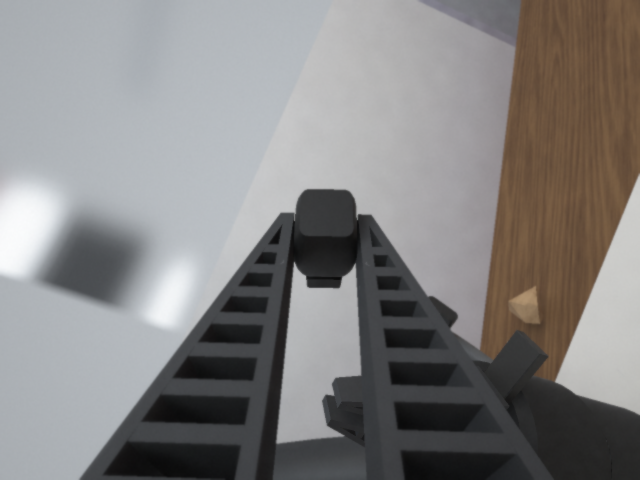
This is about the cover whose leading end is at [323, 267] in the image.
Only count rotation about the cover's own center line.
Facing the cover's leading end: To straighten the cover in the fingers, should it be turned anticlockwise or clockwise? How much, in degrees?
0.6° anticlockwise
